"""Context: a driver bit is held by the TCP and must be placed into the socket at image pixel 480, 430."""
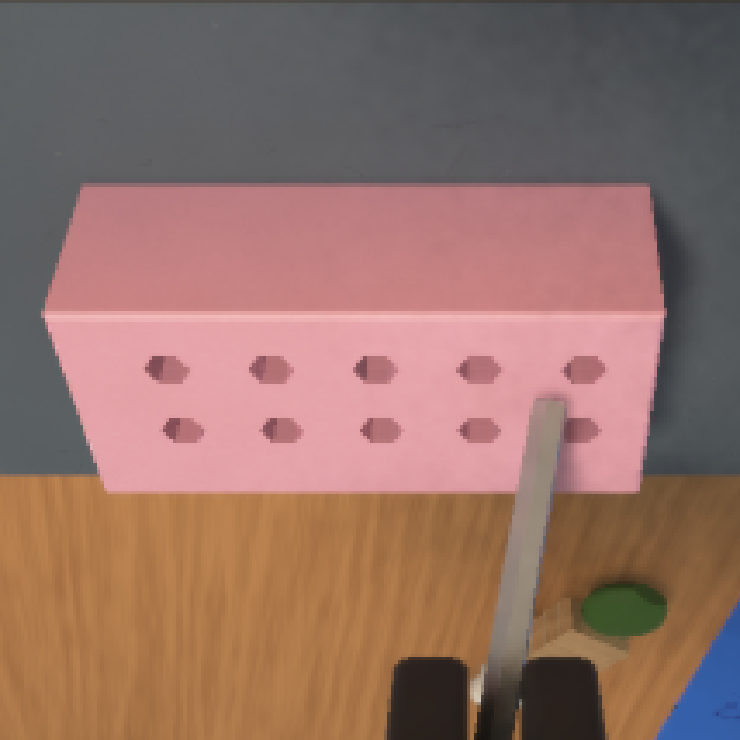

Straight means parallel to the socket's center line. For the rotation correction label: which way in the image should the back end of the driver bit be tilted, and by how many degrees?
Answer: Right, 10.9°

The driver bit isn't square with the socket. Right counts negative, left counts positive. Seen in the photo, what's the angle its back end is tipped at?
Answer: 10.9°

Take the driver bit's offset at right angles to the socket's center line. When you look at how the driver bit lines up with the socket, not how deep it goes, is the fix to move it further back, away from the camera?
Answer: Yes

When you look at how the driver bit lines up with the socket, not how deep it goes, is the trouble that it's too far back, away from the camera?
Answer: No

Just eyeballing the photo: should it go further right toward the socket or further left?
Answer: It should go further left.

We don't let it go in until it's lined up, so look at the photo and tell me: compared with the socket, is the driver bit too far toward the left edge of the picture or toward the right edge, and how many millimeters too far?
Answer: Toward the right edge, 8 mm

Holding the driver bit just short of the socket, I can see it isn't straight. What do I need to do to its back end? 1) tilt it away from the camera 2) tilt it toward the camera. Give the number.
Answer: 2

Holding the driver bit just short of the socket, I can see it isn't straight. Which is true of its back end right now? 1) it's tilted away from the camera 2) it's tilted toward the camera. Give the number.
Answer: 1

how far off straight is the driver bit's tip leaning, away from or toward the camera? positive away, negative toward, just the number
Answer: -22.0°
